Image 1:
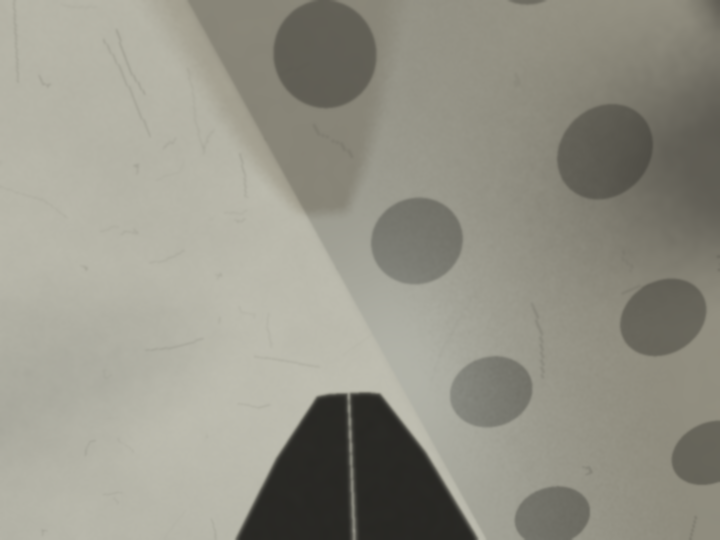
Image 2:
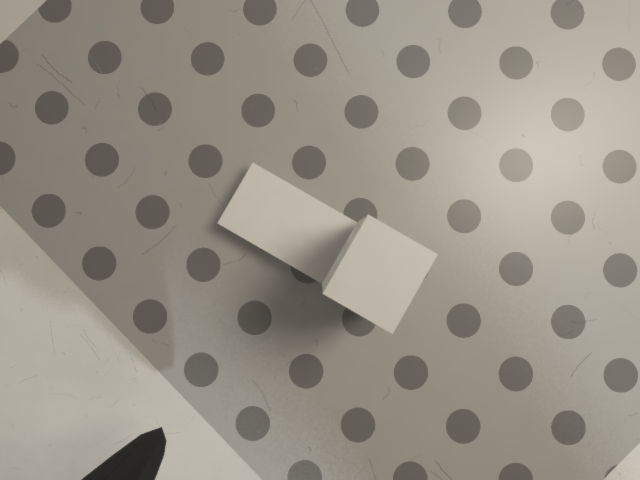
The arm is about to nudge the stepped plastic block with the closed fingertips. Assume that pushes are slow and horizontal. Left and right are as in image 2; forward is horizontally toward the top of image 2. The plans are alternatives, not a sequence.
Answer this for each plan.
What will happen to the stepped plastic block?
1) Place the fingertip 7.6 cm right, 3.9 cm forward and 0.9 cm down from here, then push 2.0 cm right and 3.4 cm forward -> It slides, and turns counterclockwise by about 30° (seen from above).
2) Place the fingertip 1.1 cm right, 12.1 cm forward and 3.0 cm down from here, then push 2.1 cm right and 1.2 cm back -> It slides along with almost no turn.
